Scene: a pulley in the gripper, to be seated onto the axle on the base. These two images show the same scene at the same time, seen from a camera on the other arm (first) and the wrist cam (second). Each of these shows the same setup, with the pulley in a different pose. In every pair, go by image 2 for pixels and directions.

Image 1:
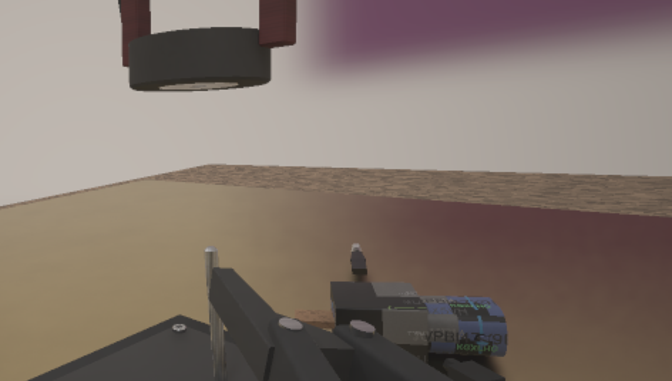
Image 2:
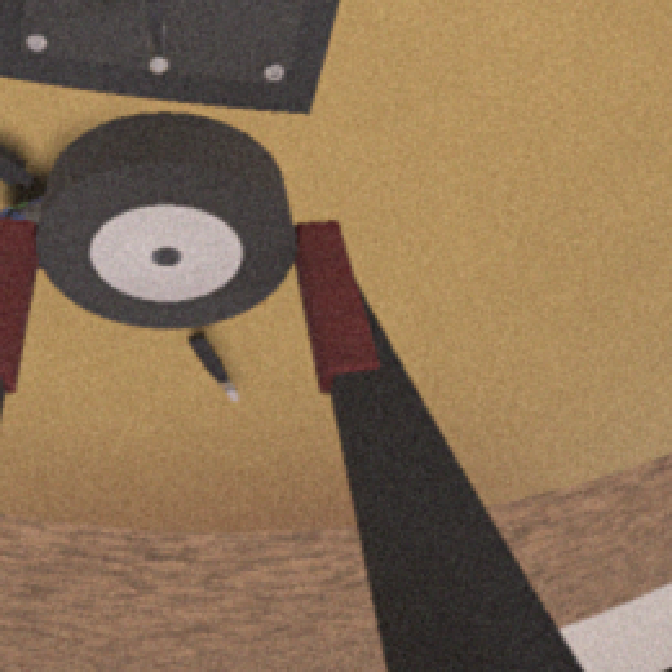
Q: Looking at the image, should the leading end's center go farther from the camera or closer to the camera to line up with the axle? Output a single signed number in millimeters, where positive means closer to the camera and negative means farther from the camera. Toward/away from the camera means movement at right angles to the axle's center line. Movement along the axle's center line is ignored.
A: 0.0
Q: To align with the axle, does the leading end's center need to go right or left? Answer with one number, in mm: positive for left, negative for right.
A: 0.0
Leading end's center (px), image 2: (166, 201)
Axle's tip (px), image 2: (158, 67)
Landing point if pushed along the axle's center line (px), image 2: (158, 67)

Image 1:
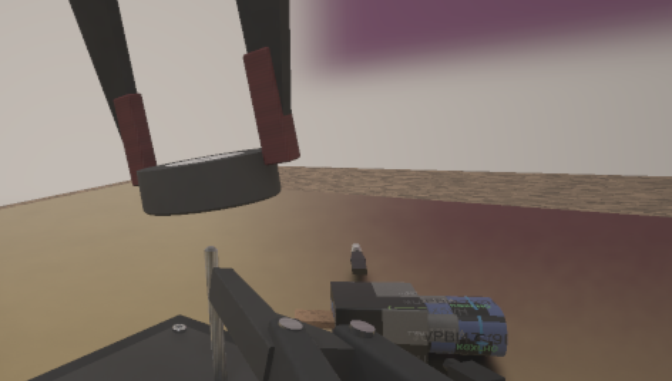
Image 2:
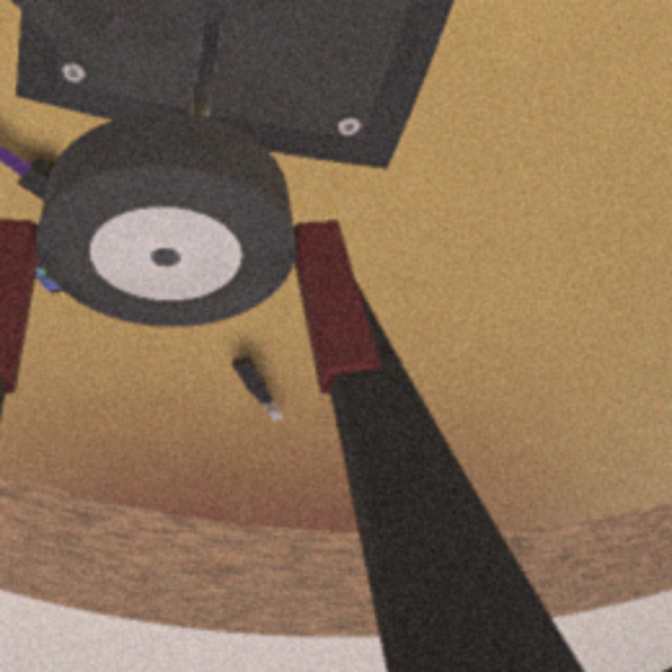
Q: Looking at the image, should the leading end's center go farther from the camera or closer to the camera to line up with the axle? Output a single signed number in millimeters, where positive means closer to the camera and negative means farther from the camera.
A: -1.5
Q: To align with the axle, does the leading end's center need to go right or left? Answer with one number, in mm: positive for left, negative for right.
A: -2.7
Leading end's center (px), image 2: (168, 200)
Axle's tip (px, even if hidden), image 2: (191, 154)
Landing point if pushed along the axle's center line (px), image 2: (179, 146)
